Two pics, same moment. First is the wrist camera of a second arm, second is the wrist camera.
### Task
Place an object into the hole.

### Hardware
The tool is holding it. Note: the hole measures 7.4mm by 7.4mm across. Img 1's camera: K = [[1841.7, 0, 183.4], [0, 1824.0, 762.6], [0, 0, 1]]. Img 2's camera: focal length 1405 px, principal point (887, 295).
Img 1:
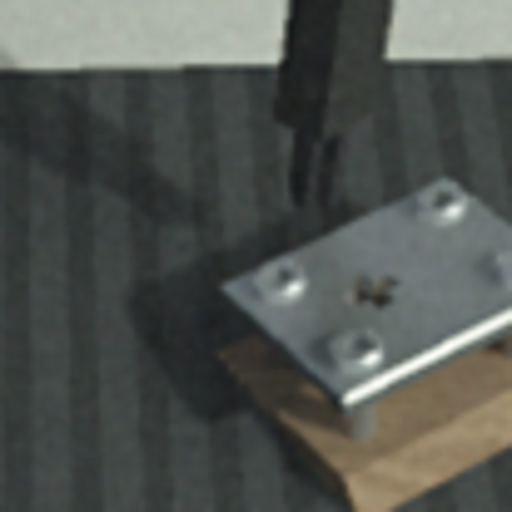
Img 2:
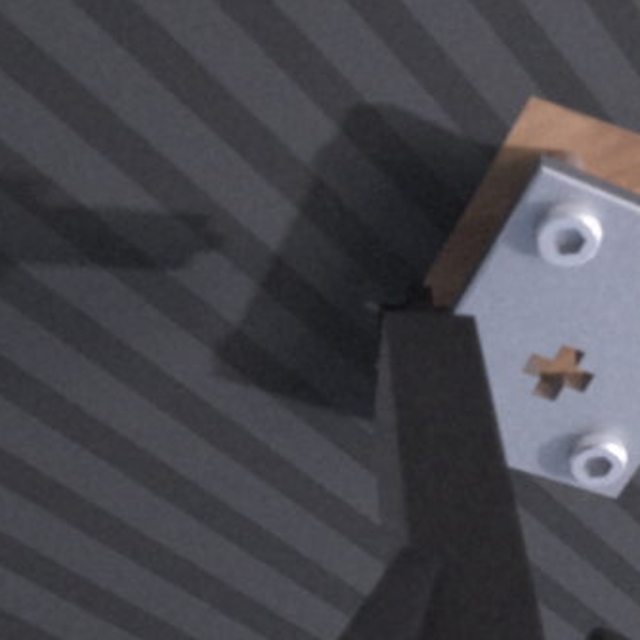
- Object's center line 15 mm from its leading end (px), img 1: (328, 91)
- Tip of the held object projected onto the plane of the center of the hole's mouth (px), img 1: (313, 215)
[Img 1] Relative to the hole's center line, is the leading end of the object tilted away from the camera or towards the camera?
Towards
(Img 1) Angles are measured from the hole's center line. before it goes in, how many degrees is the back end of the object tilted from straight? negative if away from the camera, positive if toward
-6°
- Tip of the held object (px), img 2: (415, 314)
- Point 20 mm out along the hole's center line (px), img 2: (569, 503)
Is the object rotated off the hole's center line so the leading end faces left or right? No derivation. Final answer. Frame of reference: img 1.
Left
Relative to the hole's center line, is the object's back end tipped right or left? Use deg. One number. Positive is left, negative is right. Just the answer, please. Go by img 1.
-9
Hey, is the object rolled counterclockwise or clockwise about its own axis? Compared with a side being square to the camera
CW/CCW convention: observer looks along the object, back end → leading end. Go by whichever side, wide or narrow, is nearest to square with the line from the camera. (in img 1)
Clockwise
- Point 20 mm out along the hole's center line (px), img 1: (370, 157)
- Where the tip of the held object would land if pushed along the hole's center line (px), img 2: (415, 297)
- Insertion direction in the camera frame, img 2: [-0.24, -0.58, 0.78]
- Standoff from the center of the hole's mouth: 0.29 cm
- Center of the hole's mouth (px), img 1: (370, 290)
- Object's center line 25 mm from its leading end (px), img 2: (434, 448)
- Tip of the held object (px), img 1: (312, 197)
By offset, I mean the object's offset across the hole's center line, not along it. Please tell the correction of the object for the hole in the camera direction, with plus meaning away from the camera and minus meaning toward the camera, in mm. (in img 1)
-16.0 mm
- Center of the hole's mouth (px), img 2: (558, 373)
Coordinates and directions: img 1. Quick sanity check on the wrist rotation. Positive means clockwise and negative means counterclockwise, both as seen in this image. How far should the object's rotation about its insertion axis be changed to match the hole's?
18°
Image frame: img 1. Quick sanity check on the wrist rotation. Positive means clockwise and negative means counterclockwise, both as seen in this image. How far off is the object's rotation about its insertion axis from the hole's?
-18°
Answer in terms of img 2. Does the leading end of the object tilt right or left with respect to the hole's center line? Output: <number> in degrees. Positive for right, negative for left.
-5
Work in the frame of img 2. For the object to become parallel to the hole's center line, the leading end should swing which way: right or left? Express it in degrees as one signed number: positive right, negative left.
5
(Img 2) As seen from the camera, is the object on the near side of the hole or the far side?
near
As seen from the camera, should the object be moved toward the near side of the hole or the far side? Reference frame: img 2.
far
